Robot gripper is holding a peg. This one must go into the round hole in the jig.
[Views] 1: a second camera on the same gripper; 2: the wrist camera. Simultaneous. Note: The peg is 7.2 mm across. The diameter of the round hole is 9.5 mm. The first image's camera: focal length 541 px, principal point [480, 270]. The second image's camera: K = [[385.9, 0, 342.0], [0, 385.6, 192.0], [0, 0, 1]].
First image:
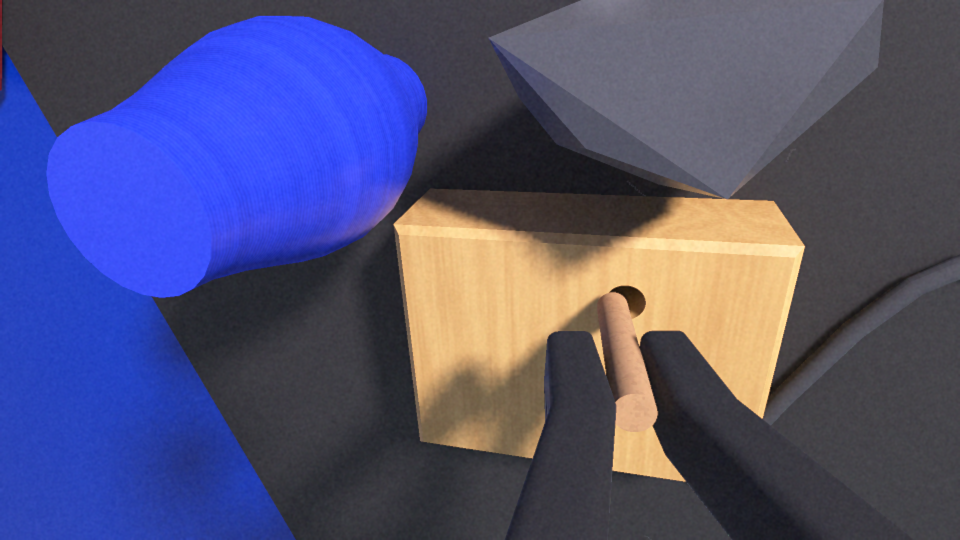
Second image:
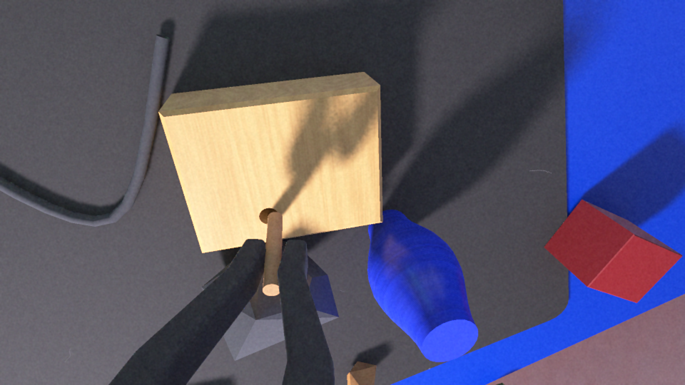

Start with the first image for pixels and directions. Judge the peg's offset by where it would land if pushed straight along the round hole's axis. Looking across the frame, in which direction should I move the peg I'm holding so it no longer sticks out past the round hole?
To the right.
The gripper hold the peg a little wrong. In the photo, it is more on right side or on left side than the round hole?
Left side
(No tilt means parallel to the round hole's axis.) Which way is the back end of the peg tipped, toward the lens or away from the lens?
Toward the lens
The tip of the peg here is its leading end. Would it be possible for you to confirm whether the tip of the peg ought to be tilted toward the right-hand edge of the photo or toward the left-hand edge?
It ought to be tilted toward the right-hand edge.
